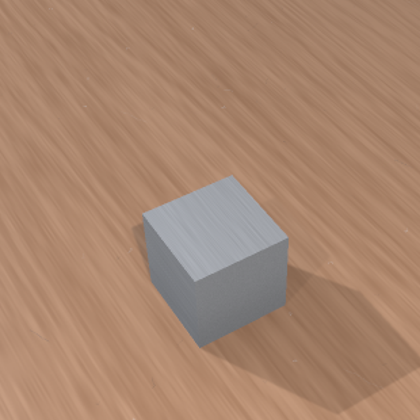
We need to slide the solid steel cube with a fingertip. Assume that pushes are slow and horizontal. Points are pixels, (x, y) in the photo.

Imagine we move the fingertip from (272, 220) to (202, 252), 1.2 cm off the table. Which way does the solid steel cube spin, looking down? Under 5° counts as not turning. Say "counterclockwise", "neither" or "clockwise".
counterclockwise

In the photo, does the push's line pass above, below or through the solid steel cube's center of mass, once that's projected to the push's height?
Above it

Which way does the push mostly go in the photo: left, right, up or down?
left
